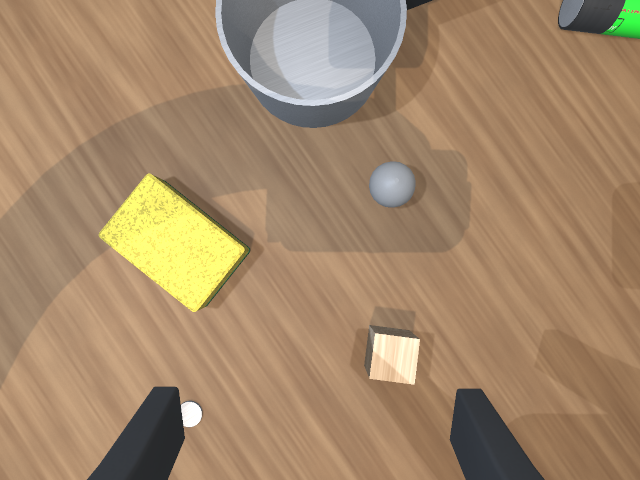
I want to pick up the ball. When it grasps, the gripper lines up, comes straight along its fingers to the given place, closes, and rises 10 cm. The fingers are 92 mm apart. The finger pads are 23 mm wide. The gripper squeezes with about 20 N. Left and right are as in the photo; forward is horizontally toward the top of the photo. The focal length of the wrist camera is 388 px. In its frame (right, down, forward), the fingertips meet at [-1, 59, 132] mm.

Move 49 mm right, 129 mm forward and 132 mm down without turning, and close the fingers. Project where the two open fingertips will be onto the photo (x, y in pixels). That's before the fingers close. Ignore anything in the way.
[322, 145] and [455, 146]

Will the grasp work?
No
